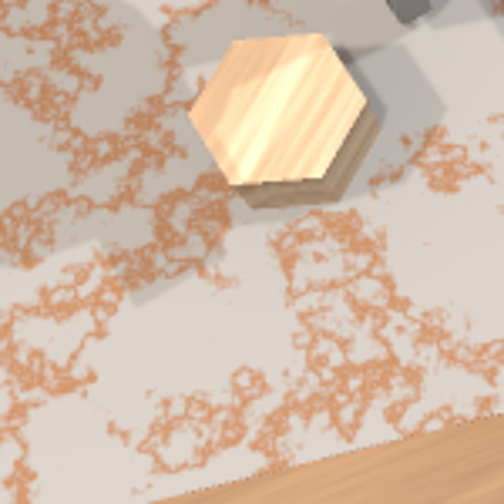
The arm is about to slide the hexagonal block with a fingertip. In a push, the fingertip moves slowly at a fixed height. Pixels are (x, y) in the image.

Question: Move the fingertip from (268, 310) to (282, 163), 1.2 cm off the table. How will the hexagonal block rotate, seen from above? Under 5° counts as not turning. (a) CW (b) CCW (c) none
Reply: c

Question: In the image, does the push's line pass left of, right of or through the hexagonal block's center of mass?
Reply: Through it

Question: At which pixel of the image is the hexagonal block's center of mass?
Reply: (287, 121)
